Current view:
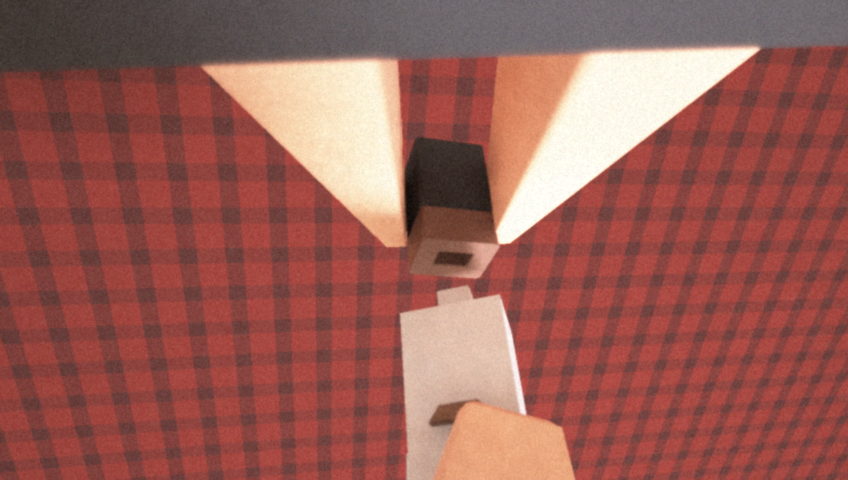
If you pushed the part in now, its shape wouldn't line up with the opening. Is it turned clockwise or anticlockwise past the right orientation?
It's turned anticlockwise past it.
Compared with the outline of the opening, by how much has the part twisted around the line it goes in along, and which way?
Anticlockwise, 28.4°.
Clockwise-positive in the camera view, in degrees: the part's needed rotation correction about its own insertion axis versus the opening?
28.4°
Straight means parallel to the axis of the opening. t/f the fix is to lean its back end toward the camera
false
